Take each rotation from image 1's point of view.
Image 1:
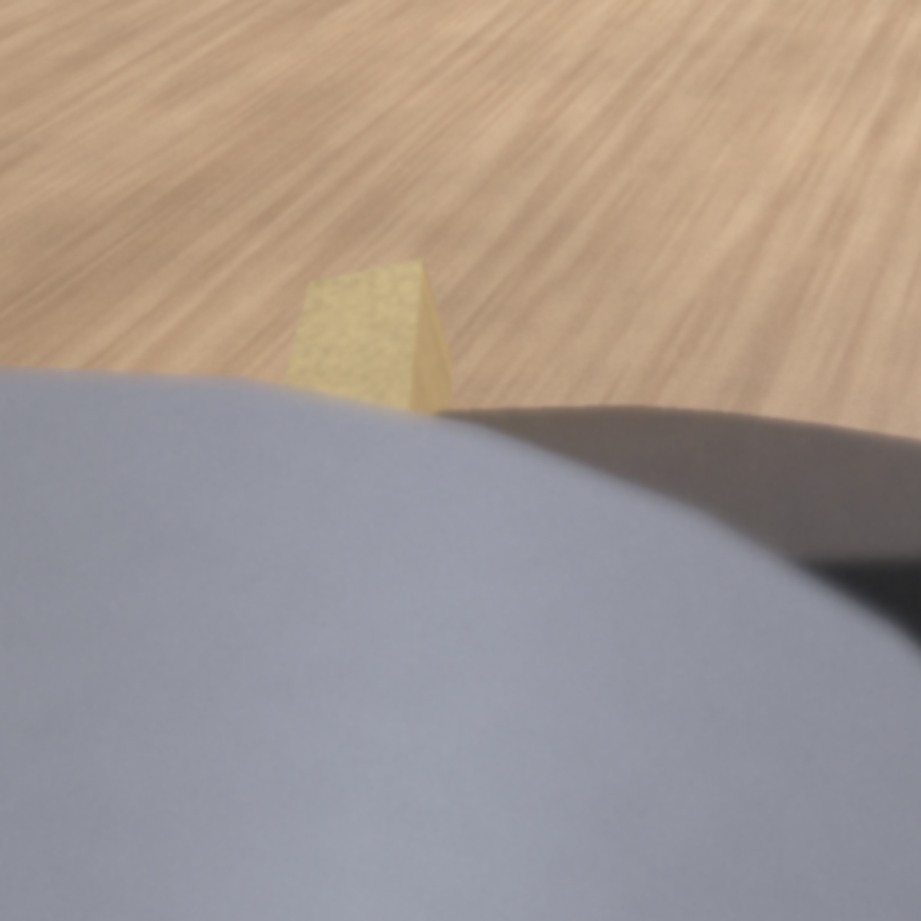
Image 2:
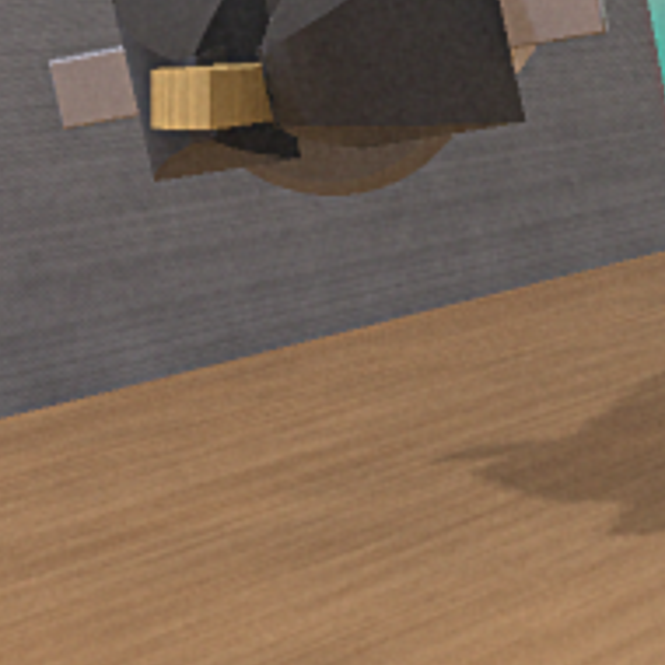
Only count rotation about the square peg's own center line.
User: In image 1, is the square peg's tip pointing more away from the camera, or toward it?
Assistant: away

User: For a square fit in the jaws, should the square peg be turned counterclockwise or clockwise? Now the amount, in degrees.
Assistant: 11 degrees clockwise

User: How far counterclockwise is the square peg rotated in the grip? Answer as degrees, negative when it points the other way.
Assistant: +11
